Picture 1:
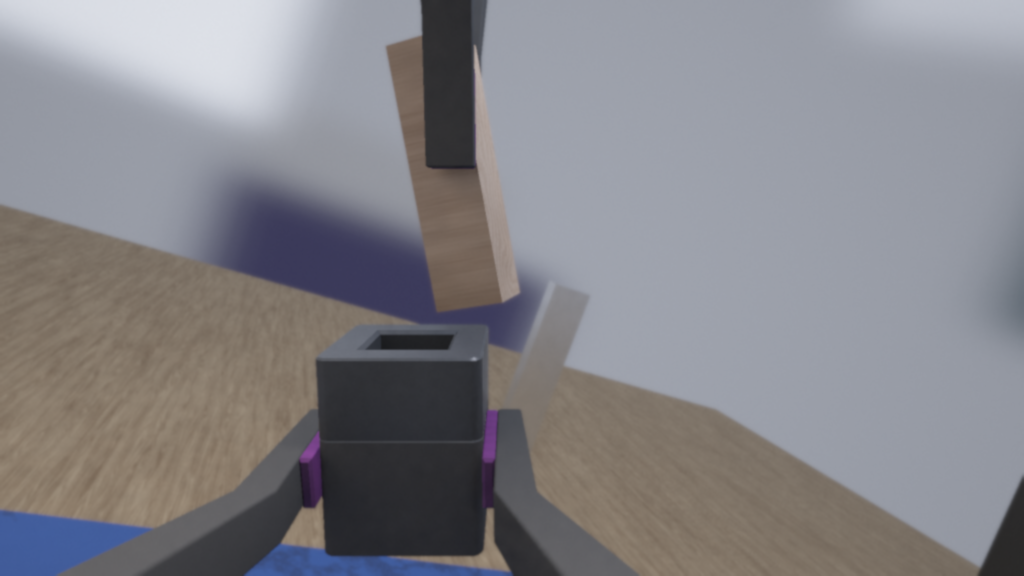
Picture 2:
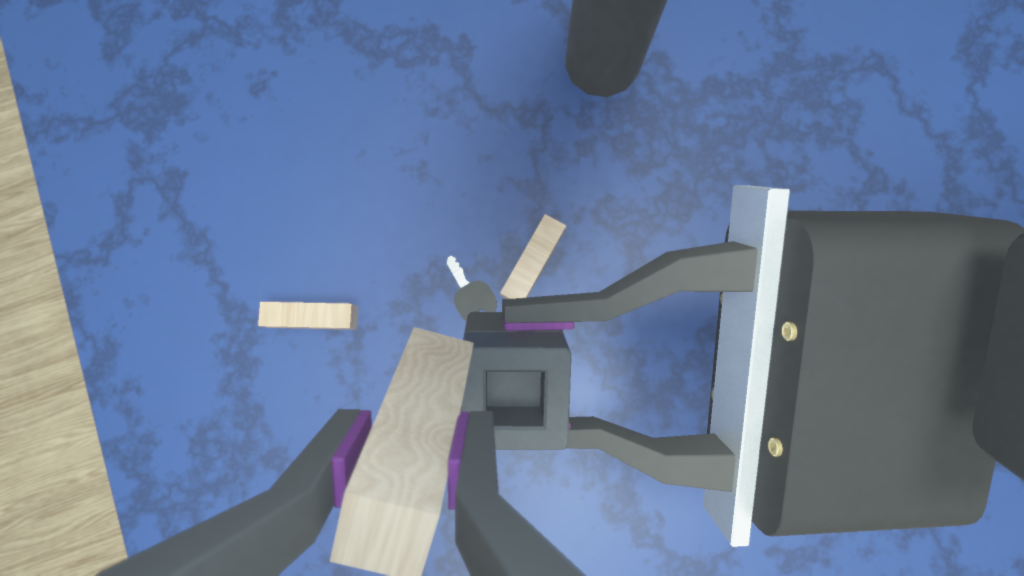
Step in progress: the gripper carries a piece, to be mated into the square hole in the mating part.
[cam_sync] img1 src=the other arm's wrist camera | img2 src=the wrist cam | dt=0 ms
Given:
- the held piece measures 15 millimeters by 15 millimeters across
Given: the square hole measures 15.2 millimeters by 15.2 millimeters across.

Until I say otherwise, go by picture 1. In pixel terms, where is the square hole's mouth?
(411, 339)
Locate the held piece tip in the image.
(480, 302)
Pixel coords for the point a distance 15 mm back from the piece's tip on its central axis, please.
(467, 236)
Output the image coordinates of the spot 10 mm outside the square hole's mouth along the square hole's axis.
(410, 287)
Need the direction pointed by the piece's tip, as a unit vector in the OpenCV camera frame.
[0.18, 0.98, 0.09]
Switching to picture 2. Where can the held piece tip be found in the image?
(437, 360)
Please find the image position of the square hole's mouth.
(515, 400)
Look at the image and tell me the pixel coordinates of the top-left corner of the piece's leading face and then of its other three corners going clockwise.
(414, 327), (473, 342), (459, 392), (401, 378)
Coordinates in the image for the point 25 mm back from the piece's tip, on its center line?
(419, 420)
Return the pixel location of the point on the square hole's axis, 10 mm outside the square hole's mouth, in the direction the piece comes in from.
(516, 417)
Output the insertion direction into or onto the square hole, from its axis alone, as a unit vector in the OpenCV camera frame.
[-0.03, -0.22, 0.98]
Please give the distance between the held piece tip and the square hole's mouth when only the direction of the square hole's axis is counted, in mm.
3.9
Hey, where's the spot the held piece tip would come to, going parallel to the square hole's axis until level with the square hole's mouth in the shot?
(438, 355)
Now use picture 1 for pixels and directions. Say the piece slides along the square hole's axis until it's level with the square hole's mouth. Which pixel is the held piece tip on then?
(480, 319)
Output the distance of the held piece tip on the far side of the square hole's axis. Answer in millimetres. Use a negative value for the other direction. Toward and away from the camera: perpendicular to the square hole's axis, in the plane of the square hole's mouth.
18.3
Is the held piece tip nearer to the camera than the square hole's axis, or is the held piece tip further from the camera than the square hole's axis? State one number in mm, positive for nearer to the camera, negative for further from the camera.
-18.3
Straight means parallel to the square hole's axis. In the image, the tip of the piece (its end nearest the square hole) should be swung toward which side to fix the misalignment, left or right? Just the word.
left
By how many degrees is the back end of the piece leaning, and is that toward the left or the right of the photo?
10°, toward the left.
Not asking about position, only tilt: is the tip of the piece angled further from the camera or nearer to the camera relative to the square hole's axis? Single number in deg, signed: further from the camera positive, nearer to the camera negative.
-4
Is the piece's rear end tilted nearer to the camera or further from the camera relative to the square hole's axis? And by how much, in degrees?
4° further
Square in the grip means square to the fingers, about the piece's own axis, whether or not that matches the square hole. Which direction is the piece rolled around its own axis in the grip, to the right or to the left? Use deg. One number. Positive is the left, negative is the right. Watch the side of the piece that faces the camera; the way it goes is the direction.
15
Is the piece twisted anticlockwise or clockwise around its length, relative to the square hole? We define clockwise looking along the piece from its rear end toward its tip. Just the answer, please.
clockwise
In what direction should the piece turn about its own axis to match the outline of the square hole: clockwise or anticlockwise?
anticlockwise
